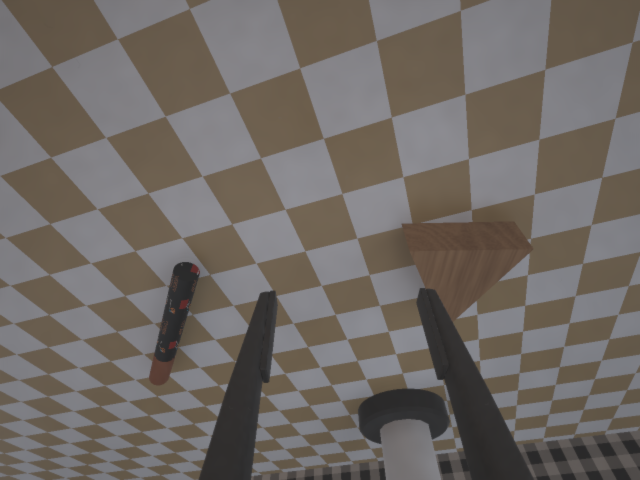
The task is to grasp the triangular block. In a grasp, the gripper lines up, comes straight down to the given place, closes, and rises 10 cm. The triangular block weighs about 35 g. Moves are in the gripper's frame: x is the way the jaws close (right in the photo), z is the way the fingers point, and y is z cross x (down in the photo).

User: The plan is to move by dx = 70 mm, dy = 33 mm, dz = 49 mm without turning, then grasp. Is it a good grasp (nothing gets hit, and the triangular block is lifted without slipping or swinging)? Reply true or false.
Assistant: true

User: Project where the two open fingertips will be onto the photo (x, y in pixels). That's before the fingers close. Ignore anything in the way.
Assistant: (406, 268) and (507, 266)

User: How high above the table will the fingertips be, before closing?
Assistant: 14 mm

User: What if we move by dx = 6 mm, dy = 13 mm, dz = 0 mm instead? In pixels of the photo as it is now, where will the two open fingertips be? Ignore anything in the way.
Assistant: (293, 316) and (426, 314)

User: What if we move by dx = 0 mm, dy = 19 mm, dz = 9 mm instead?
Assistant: (282, 307) and (407, 305)

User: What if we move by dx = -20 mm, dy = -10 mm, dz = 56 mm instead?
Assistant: (247, 206) and (361, 204)

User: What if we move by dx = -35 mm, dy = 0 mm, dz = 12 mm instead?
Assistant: (203, 278) and (335, 276)

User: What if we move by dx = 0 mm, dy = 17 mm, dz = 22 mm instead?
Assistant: (283, 286) and (403, 284)

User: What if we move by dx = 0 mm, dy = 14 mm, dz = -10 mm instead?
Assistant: (276, 336) and (416, 334)

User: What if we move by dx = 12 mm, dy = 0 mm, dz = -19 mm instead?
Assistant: (302, 334) and (457, 331)

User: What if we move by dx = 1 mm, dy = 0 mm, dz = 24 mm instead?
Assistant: (282, 258) and (408, 256)
